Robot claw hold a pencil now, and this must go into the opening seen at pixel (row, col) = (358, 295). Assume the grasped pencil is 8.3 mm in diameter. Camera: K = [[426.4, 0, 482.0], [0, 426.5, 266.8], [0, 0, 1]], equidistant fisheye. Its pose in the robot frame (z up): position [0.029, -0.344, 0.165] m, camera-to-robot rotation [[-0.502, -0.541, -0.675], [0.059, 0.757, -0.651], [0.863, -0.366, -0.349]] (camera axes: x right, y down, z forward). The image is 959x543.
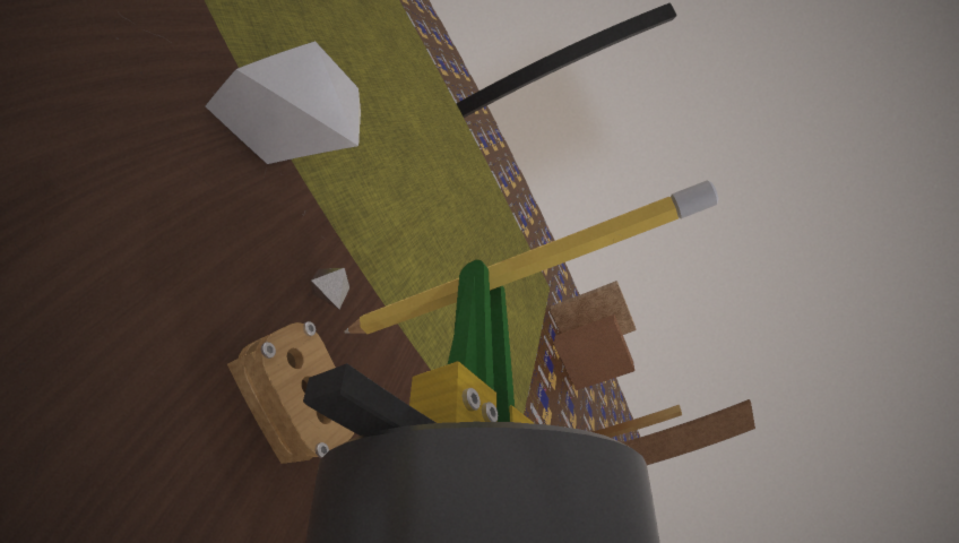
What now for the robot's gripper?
Move the pencil 2 mm toward the bottom of the picture and 9 mm to the near side. Then slide it straight in.

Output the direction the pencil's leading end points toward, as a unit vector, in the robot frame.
[0.04, 0.00, -1.00]

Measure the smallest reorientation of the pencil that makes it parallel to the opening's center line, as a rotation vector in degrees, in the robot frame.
[0, 2, 0]

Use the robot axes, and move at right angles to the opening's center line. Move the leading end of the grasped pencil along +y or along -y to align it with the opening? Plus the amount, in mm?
8 mm +y
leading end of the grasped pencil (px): (345, 332)
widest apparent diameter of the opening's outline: 22 px
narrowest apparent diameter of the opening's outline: 16 px
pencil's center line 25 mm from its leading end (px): (393, 314)
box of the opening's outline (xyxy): [287, 347, 303, 368]
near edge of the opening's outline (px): (288, 361)
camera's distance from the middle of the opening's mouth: 18.5 cm
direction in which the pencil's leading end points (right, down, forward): [-0.88, 0.34, 0.33]
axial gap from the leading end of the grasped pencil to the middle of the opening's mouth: 24 mm
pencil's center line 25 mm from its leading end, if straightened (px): (391, 312)
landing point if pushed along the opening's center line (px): (308, 347)
